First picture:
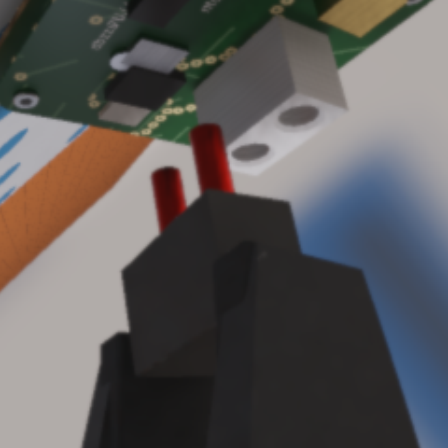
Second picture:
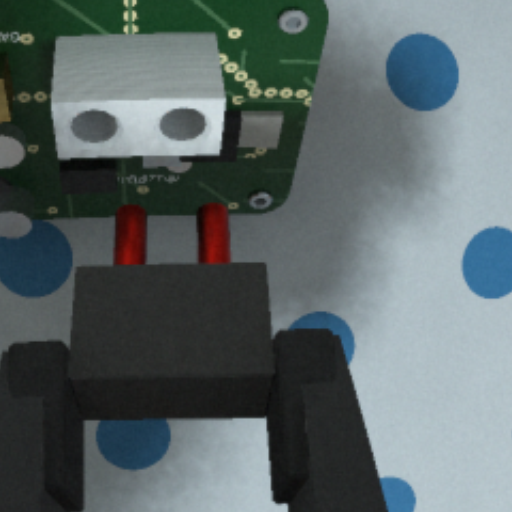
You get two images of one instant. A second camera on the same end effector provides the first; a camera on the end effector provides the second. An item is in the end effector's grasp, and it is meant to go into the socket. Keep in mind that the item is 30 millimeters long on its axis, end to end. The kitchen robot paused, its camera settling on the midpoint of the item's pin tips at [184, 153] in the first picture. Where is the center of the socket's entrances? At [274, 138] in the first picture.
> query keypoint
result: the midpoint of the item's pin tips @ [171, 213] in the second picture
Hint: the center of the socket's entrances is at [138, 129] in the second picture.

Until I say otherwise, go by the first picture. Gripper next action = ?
Roll the item 3 deg clockwise, as seen from its back end. Shift the item 13.8 mm right and 6.0 mm to the far side. Then guide it straight in.
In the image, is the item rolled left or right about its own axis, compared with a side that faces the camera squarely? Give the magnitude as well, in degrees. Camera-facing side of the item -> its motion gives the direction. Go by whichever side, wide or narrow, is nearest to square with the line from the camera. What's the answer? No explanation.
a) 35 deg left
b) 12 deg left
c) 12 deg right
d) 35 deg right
d
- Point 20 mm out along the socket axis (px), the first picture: [298, 255]
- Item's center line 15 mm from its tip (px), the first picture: [201, 244]
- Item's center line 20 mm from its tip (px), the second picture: [172, 329]
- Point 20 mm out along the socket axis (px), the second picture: [142, 245]
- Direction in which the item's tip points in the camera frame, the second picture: [0.01, -0.91, 0.42]
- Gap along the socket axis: 3.4 mm
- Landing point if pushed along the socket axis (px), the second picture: [170, 196]
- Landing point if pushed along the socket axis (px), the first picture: [181, 134]
